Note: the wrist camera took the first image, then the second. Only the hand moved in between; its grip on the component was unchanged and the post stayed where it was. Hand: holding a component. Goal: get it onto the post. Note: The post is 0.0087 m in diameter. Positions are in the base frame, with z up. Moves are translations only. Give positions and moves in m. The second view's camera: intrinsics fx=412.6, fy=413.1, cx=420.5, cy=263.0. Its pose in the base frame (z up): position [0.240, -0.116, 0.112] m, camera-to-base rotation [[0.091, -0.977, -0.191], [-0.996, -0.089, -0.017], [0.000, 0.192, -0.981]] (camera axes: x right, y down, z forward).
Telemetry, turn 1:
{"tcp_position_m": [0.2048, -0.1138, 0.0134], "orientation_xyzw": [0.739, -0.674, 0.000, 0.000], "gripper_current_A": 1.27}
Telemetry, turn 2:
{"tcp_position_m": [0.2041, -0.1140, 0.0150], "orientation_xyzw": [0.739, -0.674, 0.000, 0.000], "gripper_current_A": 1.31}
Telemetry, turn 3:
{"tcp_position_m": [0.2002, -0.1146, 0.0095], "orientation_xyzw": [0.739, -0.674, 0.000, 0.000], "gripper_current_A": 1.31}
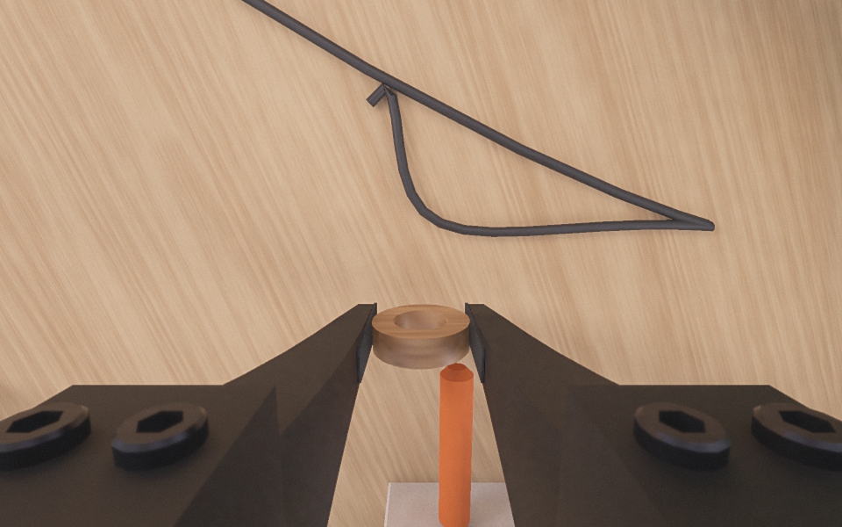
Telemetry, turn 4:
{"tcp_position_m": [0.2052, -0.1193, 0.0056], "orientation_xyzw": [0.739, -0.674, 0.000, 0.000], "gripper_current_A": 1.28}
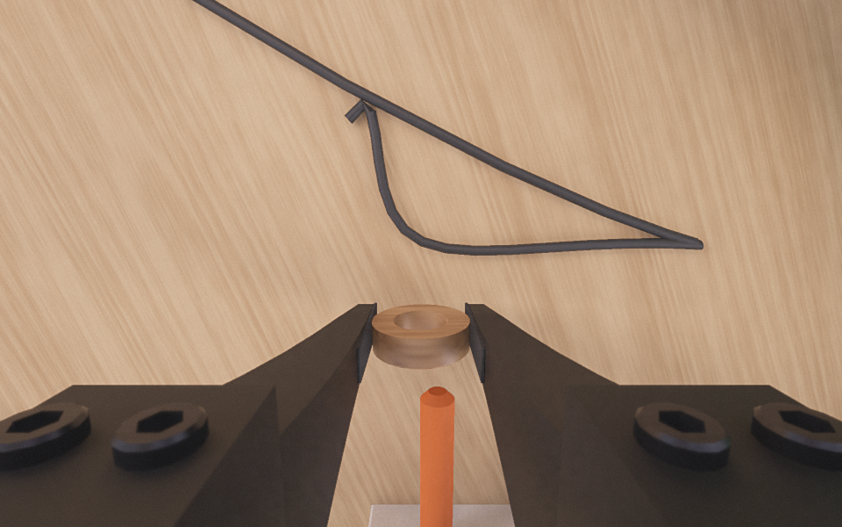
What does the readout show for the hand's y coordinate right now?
-0.1193 m
